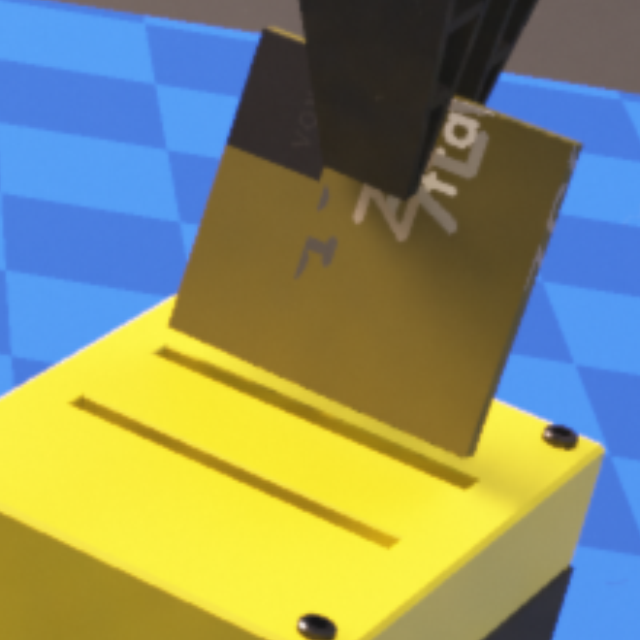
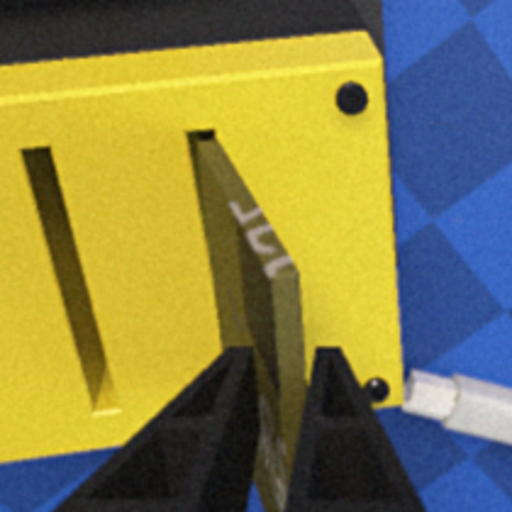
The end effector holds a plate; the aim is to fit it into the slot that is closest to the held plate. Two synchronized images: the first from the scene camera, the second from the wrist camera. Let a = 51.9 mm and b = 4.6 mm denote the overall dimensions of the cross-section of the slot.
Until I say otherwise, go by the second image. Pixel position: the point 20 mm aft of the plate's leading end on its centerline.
(248, 340)
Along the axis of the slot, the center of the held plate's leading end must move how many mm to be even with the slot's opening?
4 mm
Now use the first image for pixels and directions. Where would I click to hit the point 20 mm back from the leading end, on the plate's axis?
(357, 267)
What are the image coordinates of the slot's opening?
(311, 414)
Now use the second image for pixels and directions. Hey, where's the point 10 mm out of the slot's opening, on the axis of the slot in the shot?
(224, 301)
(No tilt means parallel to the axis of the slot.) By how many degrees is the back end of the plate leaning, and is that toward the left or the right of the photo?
11°, toward the right.
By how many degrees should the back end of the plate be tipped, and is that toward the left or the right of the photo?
11°, toward the left.
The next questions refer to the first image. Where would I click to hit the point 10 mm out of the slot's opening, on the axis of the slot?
(326, 356)
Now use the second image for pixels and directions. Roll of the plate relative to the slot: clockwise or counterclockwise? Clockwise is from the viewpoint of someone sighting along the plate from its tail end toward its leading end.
clockwise
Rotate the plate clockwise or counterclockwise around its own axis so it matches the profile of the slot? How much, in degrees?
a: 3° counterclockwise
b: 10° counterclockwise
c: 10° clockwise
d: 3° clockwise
a
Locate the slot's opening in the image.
(225, 272)
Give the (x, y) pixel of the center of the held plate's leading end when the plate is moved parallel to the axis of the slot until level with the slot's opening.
(223, 271)
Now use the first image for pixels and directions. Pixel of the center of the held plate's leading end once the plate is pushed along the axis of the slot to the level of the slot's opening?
(309, 414)
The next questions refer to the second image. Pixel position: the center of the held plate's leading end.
(223, 283)
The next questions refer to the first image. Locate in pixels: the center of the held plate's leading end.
(315, 390)
